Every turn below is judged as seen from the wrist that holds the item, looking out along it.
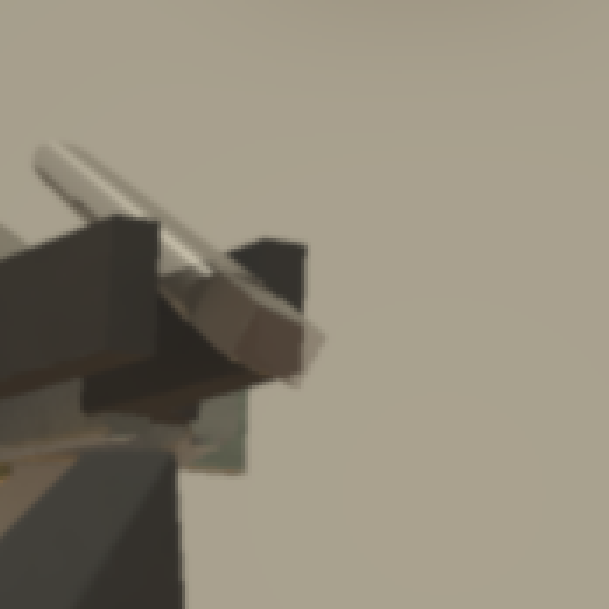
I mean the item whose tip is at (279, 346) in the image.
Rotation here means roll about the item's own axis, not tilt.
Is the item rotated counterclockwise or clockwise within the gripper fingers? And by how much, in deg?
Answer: Counterclockwise, 16°

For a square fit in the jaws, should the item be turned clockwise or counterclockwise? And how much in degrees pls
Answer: Clockwise, 16°
